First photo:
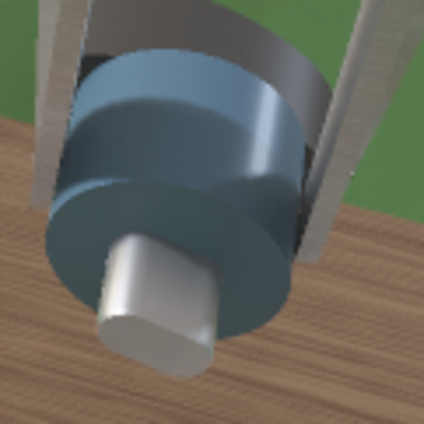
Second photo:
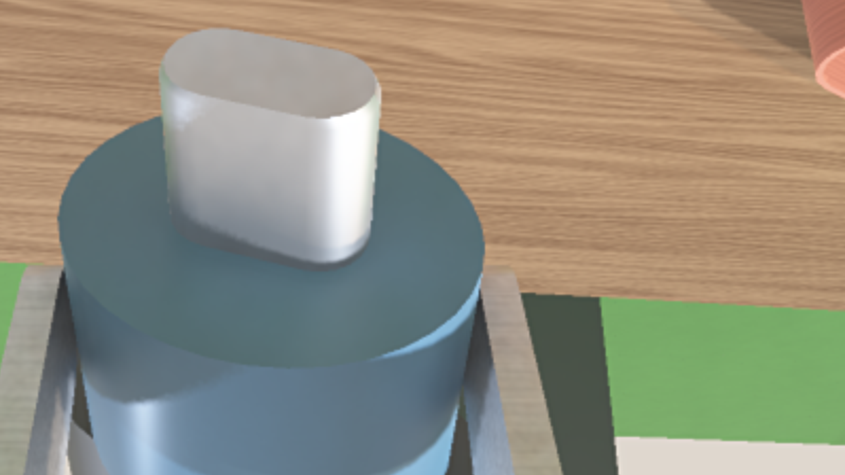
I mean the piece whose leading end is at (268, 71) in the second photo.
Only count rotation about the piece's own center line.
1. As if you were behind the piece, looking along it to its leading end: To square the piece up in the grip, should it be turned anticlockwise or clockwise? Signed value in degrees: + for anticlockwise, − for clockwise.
-18
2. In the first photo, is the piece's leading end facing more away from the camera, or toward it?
Toward
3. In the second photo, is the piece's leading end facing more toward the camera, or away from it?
Toward
